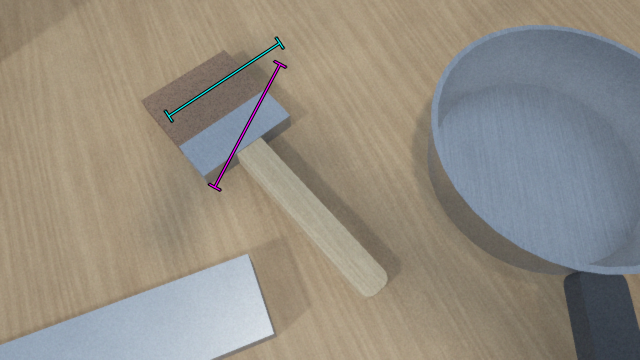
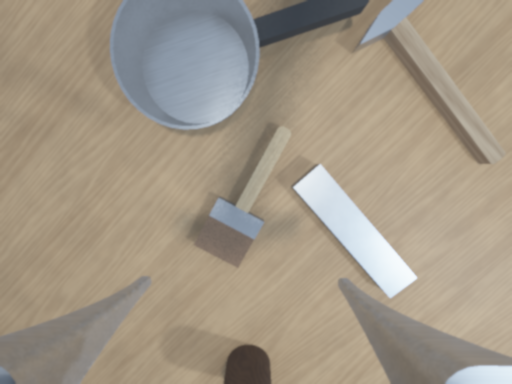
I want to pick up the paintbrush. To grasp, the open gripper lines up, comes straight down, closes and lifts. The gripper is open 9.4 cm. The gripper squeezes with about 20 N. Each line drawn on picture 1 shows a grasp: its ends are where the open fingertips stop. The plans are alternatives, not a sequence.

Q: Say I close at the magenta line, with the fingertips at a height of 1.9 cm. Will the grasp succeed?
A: No

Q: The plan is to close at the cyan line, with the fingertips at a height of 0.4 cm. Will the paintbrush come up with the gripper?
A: No.
